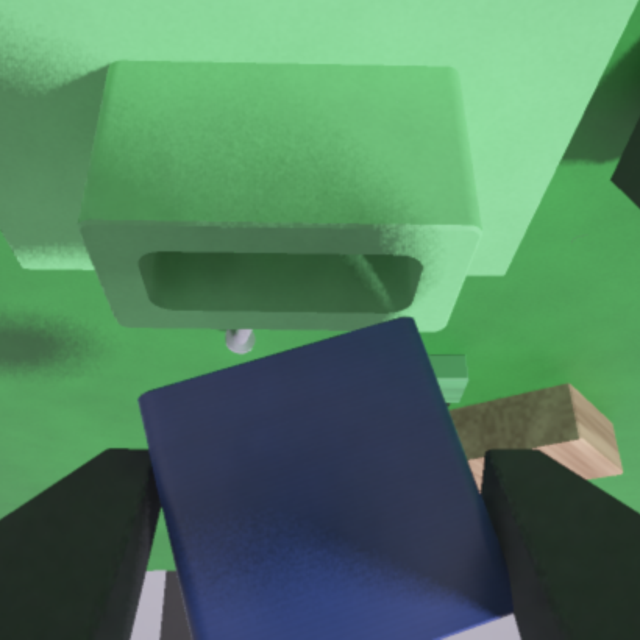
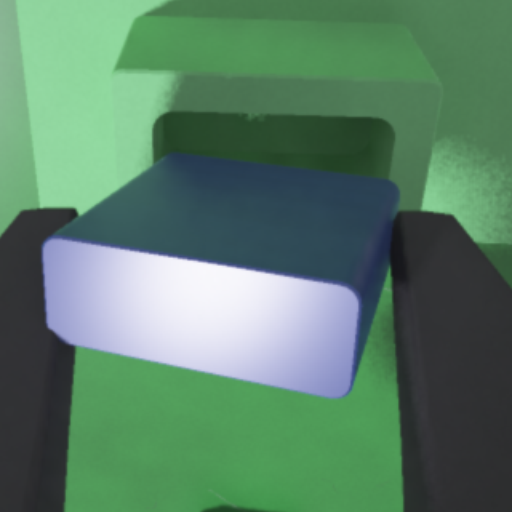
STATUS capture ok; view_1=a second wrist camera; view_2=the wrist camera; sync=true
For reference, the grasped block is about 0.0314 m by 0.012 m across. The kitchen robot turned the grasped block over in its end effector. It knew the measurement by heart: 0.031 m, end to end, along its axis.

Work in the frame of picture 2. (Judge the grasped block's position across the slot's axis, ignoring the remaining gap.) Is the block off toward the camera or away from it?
away
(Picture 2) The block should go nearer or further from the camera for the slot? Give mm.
Nearer, 1.1 mm.
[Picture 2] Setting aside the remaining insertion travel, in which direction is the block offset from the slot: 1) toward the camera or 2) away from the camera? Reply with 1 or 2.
2
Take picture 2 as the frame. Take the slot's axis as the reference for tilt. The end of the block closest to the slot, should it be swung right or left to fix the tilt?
It should be swung left.
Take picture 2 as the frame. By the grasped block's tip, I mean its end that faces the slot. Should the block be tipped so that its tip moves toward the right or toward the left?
Its tip should move toward the left.
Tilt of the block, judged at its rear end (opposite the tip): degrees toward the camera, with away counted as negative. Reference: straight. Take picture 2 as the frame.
12°
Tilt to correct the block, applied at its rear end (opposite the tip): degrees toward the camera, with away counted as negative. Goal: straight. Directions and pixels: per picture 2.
-12°
